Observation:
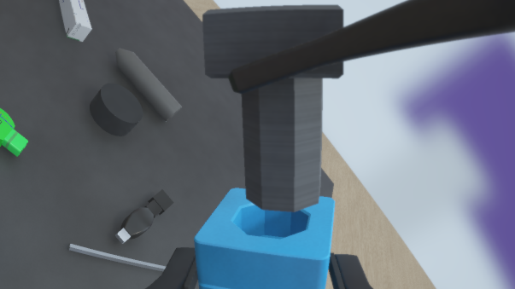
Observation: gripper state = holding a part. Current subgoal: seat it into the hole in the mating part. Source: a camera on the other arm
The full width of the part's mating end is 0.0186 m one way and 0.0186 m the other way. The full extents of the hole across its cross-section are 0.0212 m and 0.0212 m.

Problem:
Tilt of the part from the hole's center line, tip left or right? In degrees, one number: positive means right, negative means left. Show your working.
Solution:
Tip at (284, 194)
30 mm back along its center line: (283, 79)
If it were straight, that would be at (287, 79)
The difference has a component of 4.5 px left
At about 4.21 px/mm, that's 4.5 / 4.21 = 1.1 mm
Its back end leans asin(1.1 / 30) = 2° that way, so its tip points right
So: 2

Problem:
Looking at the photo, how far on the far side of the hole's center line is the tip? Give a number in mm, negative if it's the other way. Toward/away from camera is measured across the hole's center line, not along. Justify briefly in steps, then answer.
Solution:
Tip at (284, 194), hole at (271, 217)
Gap along the axis ≈ 11.2 mm
Pushed straight in, it lands at (282, 231)
Its miss has a component of 13.3 px toward the camera
Scale that way ≈ 1.74 px/mm
Offset = 13.3 / 1.74 = 7.6 mm
So: -7.6

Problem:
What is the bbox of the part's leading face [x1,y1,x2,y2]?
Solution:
[247, 180, 320, 211]

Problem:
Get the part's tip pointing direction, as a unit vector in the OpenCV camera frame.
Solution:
[0.03, 0.95, 0.32]

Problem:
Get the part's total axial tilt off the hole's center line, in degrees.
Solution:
2 degrees
